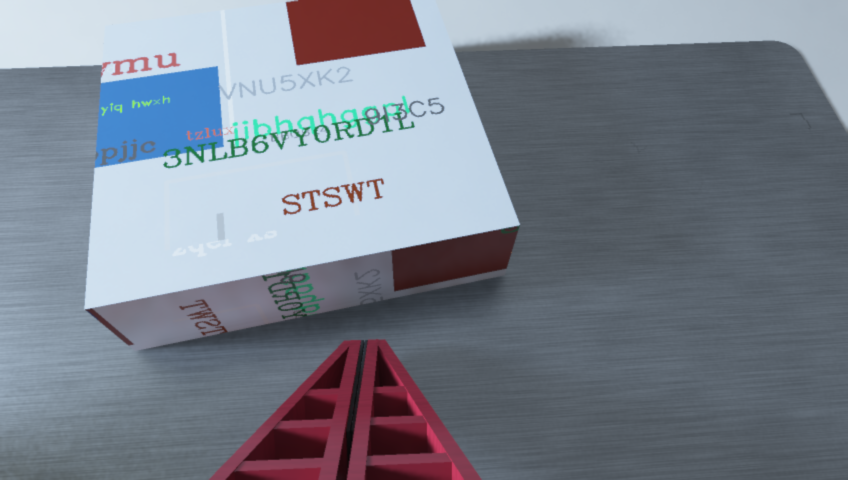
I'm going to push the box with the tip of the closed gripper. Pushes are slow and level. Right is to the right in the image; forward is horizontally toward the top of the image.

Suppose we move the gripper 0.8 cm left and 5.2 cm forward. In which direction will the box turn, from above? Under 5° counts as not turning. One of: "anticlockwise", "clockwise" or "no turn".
anticlockwise

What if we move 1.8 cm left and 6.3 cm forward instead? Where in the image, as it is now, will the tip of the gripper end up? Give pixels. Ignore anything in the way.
(315, 161)

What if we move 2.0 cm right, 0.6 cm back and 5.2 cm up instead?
(462, 293)
